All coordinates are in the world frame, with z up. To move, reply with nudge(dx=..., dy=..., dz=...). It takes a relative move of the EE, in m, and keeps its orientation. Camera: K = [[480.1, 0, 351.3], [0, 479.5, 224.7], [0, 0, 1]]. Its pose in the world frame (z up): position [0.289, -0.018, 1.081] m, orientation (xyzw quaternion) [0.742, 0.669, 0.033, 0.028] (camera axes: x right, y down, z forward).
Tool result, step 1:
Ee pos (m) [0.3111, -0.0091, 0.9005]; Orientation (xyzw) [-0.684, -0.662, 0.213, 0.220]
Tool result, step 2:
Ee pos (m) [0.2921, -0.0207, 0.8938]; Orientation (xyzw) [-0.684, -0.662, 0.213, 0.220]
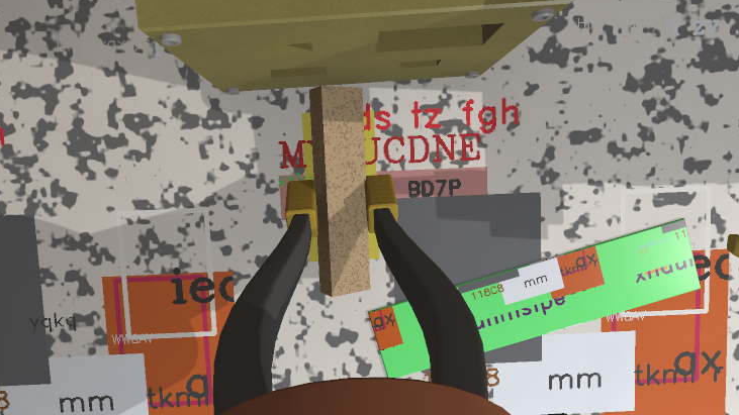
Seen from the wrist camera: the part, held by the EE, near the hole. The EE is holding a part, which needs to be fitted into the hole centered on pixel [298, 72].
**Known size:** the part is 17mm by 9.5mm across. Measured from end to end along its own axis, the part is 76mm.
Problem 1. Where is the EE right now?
[0.2921, -0.0207, 0.8938]
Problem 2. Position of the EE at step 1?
[0.3111, -0.0091, 0.9005]
